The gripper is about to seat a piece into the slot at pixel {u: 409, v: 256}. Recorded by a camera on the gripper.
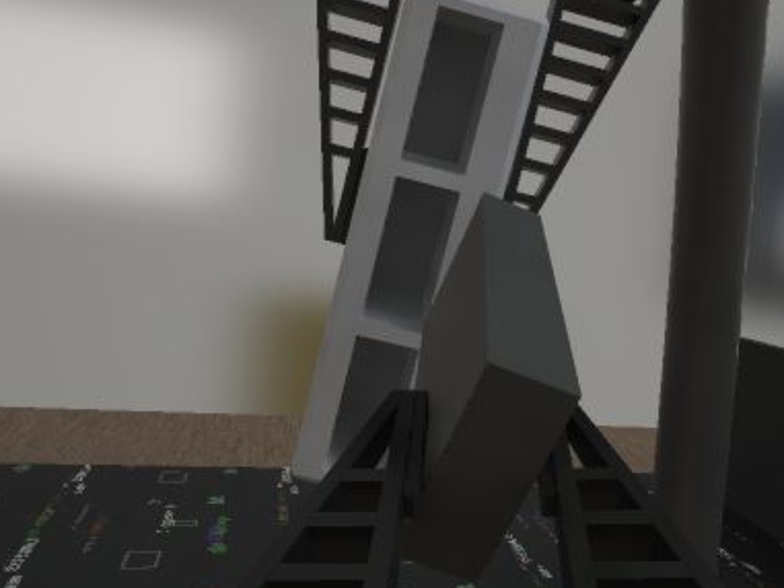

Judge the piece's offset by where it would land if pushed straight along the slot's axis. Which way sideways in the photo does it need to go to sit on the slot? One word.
left

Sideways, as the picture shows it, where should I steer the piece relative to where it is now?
Further left

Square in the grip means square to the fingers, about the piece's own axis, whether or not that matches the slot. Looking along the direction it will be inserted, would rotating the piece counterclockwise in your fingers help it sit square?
Yes

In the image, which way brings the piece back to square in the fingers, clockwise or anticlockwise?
anticlockwise

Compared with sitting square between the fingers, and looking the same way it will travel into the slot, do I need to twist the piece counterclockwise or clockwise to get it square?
counterclockwise

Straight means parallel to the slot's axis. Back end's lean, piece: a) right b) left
b

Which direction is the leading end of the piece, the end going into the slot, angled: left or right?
right

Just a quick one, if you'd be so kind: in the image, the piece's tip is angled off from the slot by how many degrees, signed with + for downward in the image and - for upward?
-10.9°

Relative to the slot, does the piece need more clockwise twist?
No.

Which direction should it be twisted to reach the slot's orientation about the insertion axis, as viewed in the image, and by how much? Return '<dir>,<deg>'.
counterclockwise,8.1
